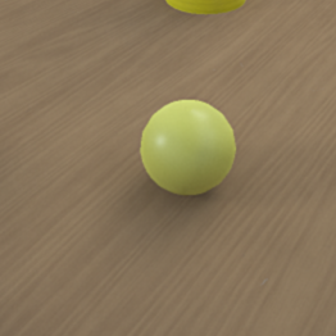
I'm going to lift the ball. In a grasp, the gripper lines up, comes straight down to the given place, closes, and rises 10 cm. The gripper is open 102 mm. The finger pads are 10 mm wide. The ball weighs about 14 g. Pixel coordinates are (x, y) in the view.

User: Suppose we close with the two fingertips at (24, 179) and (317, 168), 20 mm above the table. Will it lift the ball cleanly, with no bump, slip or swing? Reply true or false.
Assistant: false
